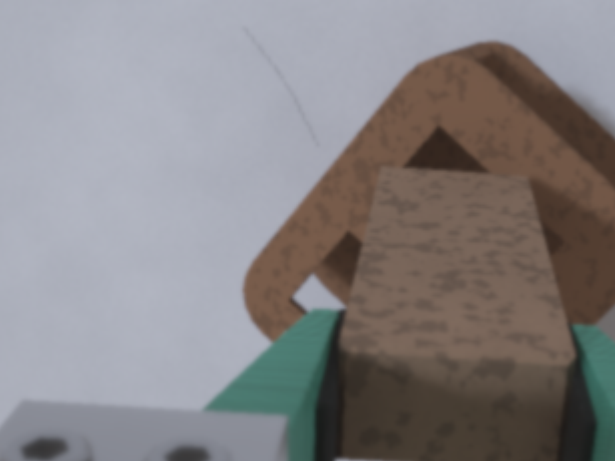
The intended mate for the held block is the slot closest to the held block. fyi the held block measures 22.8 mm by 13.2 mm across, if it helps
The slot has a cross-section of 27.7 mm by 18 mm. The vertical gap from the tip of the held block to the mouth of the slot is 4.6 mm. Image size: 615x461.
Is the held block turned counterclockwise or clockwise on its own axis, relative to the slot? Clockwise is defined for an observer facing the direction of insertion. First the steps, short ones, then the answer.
Across its tip, its midline runs from (384, 205) to (518, 214)
Matched to the slot, that would run from (399, 168) to (502, 251)
So it's rolled about 36° counterclockwise
Final answer: Counterclockwise

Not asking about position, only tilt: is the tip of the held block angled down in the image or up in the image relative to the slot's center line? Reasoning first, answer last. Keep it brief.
Tip at (451, 210)
50 mm back along its center line: (452, 345)
If it were straight, that would be at (334, 311)
The difference has a component of 28.8 px down in the image
At about 8.37 px/mm, that's 28.8 / 8.37 = 3.4 mm
Its tail end leans asin(3.4 / 50) = 4° that way, so its tip points up in the image
Final answer: Up

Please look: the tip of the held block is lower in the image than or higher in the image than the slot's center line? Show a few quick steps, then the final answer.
Tip at (451, 210), slot at (466, 222)
Gap along the axis ≈ 4.6 mm
Pushed straight in, it lands at (458, 203)
Its miss has a component of 18.0 px up in the image
Scale that way ≈ 5.97 px/mm
Offset = 18.0 / 5.97 = 3.0 mm
Final answer: Higher

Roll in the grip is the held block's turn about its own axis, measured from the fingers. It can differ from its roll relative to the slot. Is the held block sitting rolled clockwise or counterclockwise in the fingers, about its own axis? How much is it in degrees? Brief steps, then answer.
Across its tip, its midline runs from (384, 205) to (518, 214)
Square in the fingers, that would run from (384, 205) to (518, 214)
So it's rolled about 0°
Final answer: 0 deg

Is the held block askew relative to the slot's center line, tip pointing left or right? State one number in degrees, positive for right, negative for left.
-15

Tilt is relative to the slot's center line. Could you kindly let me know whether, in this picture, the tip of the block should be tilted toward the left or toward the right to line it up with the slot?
The tip should be tilted toward the right.

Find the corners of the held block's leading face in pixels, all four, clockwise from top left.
(386, 170), (521, 179), (515, 249), (382, 240)

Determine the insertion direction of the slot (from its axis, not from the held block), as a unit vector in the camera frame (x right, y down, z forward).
[0.26, -0.27, 0.93]

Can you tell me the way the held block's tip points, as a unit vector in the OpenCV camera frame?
[0.00, -0.34, 0.94]

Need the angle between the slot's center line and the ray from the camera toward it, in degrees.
20 deg
